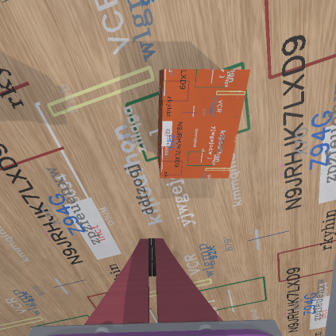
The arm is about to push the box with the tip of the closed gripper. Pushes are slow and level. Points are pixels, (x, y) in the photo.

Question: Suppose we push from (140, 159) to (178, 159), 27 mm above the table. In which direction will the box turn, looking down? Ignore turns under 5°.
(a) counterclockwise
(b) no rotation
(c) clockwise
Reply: a
